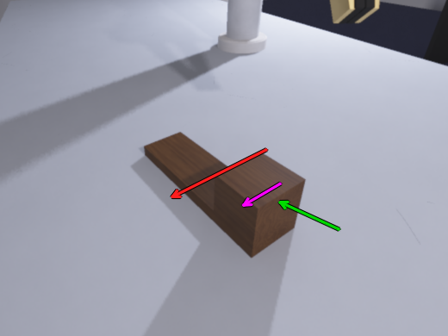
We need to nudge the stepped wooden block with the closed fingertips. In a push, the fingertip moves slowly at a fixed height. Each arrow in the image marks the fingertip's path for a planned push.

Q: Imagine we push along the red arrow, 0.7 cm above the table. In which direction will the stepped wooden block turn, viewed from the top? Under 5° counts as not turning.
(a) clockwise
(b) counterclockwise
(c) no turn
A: b
